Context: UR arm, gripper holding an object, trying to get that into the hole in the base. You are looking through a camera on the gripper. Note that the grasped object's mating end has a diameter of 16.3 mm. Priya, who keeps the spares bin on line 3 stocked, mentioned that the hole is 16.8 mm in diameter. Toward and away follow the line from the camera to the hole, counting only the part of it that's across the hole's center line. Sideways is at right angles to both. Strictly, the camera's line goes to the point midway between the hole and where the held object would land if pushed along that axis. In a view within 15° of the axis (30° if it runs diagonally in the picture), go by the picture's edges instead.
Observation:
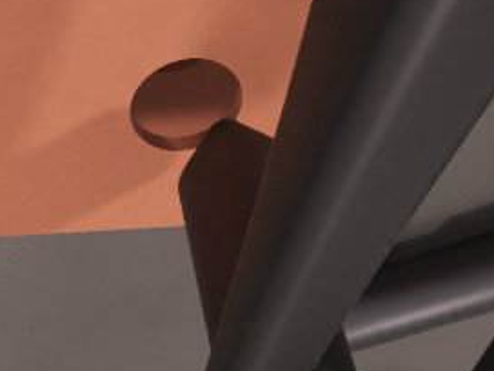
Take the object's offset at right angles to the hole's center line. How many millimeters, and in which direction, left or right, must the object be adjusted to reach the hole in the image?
4.7 mm, left
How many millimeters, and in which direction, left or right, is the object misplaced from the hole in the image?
4.7 mm, right
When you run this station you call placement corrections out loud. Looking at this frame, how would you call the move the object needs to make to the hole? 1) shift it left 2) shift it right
1
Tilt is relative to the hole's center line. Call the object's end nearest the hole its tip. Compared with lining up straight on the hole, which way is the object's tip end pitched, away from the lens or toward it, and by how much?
Toward the lens, 3°
